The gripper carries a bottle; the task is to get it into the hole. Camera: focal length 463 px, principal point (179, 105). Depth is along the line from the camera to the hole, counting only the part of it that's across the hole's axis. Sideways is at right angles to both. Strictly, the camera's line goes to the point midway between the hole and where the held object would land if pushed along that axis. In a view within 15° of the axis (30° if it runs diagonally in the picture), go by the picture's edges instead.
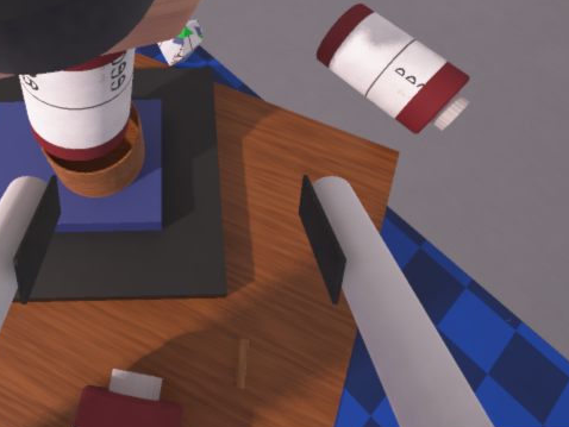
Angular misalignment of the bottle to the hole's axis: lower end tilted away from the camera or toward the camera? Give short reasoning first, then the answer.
If it were straight, the bottle would be seen about 31° from end-on
It's seen about 34° from end-on
Its back end leans 34 - 31 = 3° away from the camera, so its lower end points toward the camera
=> toward
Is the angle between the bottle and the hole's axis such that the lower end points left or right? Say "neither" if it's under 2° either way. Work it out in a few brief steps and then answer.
Lower end at (80, 120)
50 mm back along its center line: (77, 73)
If it were straight, that would be at (65, 80)
The difference has a component of 14.1 px right
At about 1.72 px/mm, that's 14.1 / 1.72 = 8.2 mm
Its back end leans asin(8.2 / 50) = 9° that way, so its lower end points left
=> left
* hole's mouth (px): (89, 127)
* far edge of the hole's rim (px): (75, 89)
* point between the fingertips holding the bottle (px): (78, 43)
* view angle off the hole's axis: 29°
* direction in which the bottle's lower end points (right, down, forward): [-0.13, 0.58, 0.80]
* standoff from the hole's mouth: 11.9 mm
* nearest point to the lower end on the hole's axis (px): (86, 119)
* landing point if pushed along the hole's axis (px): (84, 128)
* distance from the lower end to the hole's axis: 4.2 mm
